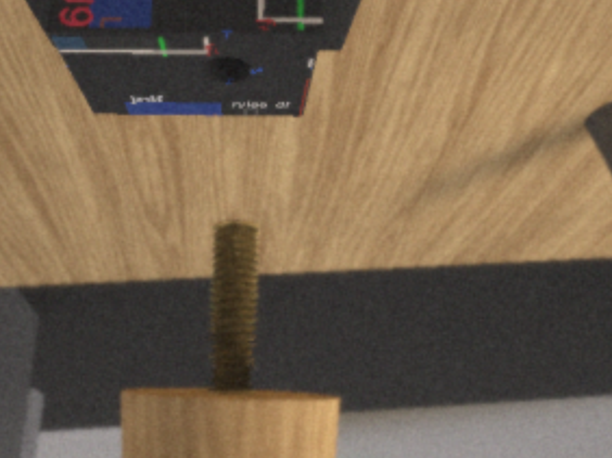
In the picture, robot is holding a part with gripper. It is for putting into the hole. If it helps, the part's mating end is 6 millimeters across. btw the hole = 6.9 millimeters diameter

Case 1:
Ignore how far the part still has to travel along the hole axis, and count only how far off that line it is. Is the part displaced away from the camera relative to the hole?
No

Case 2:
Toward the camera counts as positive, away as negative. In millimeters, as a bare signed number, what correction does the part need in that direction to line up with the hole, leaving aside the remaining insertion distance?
-3

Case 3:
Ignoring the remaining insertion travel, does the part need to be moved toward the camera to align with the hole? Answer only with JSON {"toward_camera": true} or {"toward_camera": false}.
{"toward_camera": false}

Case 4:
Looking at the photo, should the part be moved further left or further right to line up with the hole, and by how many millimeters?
Further left, 2 mm
